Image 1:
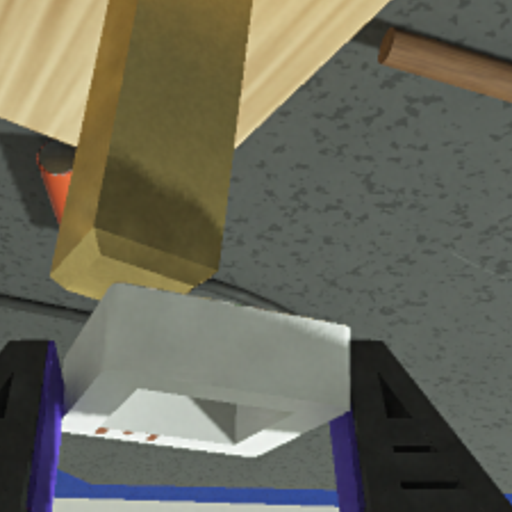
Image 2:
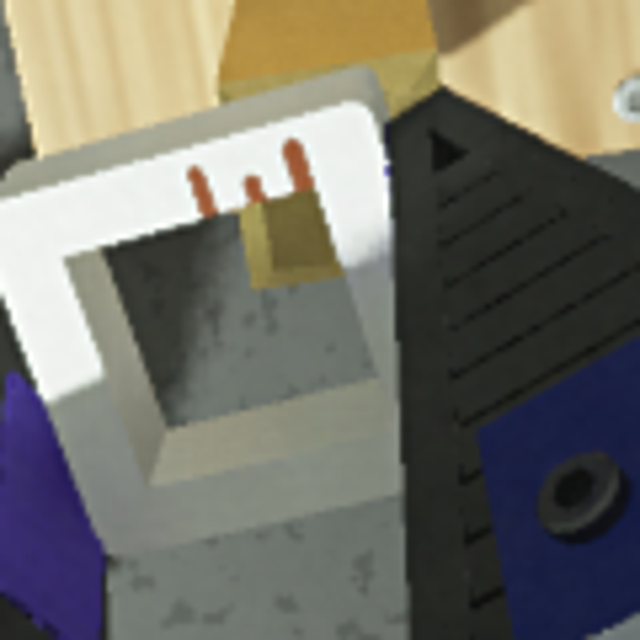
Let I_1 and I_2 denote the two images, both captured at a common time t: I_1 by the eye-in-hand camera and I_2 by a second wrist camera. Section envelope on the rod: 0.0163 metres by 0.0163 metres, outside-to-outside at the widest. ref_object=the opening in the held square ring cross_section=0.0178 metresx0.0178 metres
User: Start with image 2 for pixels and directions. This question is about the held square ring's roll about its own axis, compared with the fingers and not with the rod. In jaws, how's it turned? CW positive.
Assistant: +19°

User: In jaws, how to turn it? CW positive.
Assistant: -19°

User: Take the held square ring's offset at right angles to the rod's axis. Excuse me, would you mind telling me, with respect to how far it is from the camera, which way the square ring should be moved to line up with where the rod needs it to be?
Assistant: Nearer the camera

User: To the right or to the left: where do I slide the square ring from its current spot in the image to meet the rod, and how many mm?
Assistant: To the right, 7 mm

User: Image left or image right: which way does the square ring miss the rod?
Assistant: Image left

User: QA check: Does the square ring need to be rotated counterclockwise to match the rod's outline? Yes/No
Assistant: No

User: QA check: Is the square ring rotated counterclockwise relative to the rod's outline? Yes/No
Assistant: Yes

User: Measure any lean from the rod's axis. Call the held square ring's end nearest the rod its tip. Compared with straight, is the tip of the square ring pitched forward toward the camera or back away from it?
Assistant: The tip is pitched forward toward the camera.

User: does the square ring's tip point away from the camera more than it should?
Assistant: no

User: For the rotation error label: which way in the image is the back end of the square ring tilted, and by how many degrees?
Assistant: Left, 4°

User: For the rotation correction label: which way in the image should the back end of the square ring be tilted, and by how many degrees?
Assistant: Right, 4°
